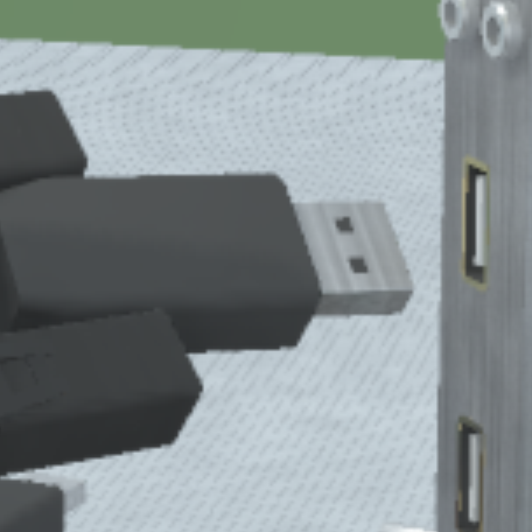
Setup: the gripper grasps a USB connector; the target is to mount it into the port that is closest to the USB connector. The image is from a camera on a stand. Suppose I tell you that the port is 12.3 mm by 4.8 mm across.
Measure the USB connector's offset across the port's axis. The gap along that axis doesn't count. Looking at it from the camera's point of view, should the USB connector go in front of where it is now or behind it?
front
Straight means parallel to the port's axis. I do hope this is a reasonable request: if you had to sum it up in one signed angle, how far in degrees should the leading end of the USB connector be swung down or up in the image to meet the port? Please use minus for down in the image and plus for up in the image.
+4°
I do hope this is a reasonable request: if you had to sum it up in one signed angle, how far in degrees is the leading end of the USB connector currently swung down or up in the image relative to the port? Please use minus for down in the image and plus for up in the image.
-4°
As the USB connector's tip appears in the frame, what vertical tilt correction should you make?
Tip tilted up
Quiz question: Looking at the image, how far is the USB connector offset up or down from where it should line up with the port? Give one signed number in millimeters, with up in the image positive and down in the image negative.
-2.6 mm
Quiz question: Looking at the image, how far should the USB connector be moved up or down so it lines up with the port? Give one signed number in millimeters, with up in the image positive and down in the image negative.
+2.6 mm
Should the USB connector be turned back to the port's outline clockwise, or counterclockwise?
clockwise
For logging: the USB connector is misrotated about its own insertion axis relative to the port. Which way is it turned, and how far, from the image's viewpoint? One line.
counterclockwise 52 degrees
